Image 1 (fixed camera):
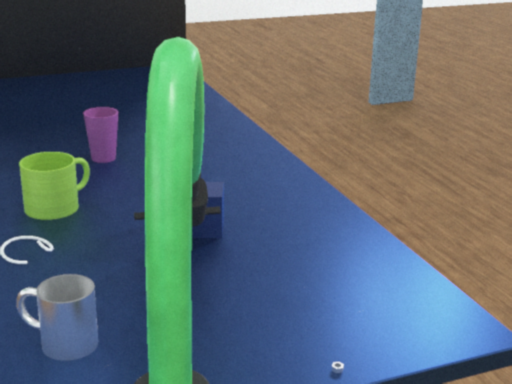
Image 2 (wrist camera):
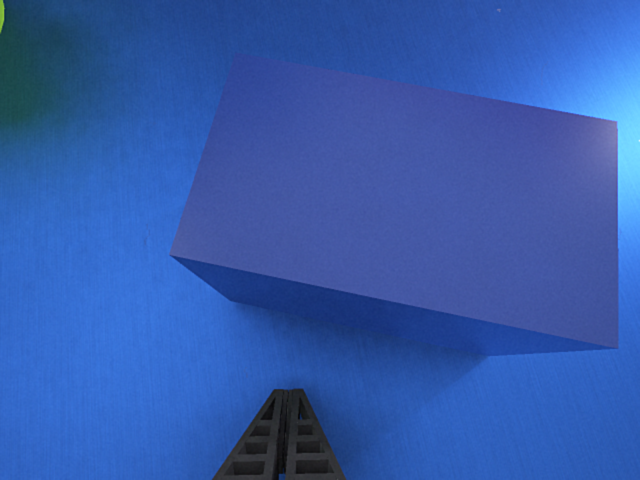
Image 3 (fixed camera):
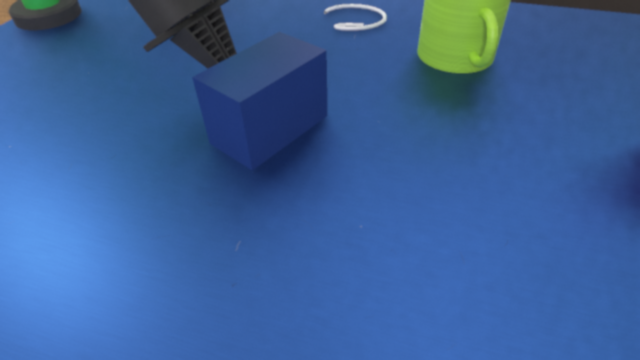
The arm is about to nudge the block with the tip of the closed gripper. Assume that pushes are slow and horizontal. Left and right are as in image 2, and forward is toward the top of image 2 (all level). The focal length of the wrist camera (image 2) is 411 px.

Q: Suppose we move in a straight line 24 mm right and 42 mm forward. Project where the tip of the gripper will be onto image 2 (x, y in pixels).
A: (355, 278)

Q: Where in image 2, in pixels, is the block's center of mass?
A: (383, 229)

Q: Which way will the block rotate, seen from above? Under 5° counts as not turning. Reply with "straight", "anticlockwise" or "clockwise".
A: straight

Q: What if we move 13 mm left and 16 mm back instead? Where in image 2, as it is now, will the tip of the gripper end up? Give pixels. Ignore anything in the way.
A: (248, 446)

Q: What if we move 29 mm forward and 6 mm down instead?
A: (291, 314)
